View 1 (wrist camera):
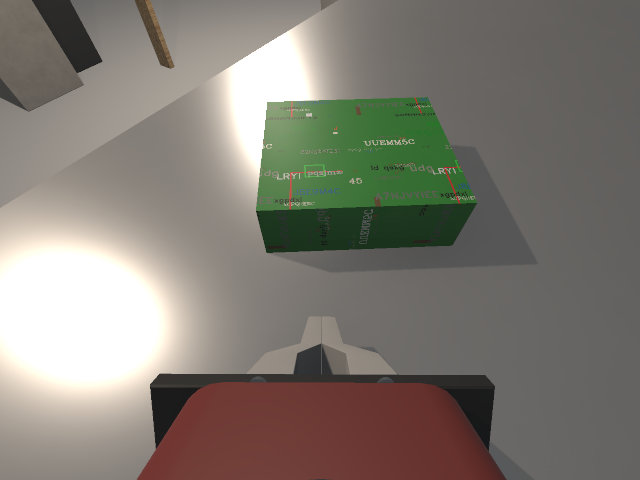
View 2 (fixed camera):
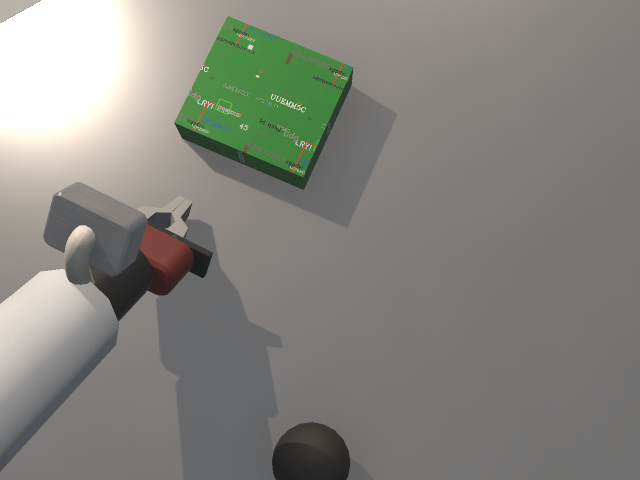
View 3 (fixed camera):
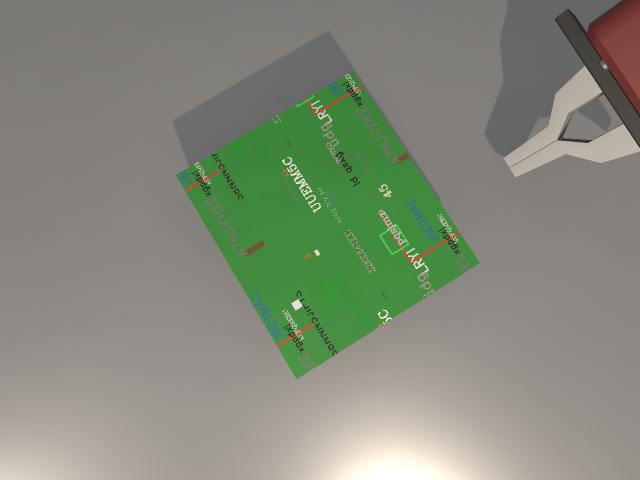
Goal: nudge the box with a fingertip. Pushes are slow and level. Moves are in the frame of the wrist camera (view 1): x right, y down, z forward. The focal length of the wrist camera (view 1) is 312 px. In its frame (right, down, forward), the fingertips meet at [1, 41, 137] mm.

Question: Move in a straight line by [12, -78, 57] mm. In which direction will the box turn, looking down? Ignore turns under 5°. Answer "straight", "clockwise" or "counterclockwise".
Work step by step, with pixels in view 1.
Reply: The push goes from [321, 332] to [340, 180].
In view 1, it goes mostly up.
The center of mass is at [353, 168]. Projected to the push's height, it's at [352, 176].
The push's line passes left of the center of mass.
Pushing up, left of the center of mass, turns it clockwise.
Answer: clockwise
